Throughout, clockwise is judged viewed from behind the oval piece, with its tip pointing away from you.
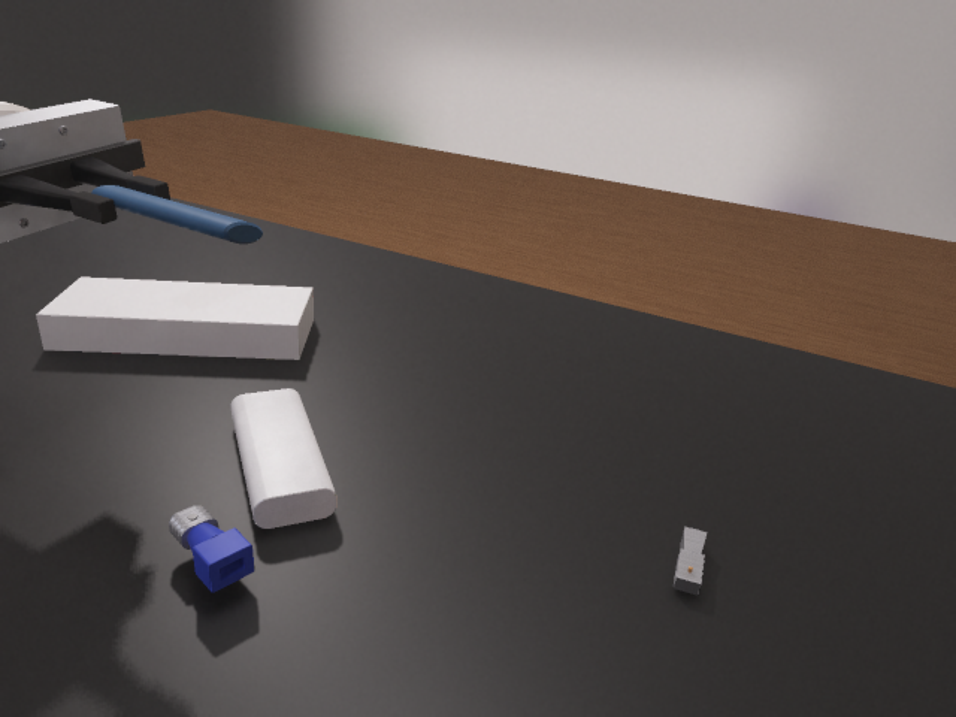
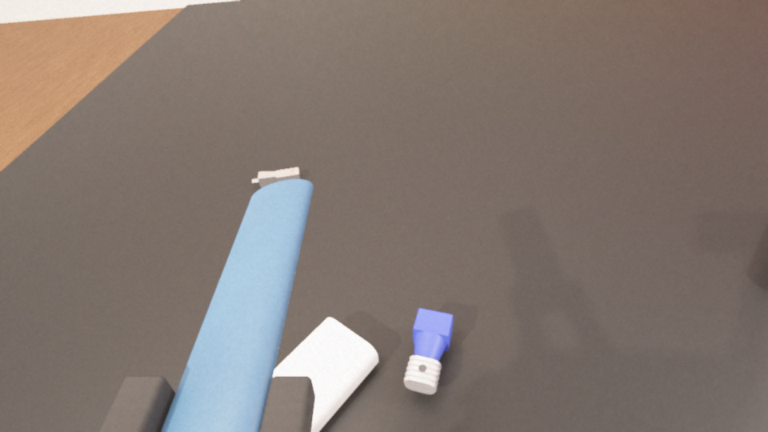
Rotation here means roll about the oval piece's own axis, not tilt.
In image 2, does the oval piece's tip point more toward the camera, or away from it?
away

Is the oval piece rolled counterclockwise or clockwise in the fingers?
counterclockwise
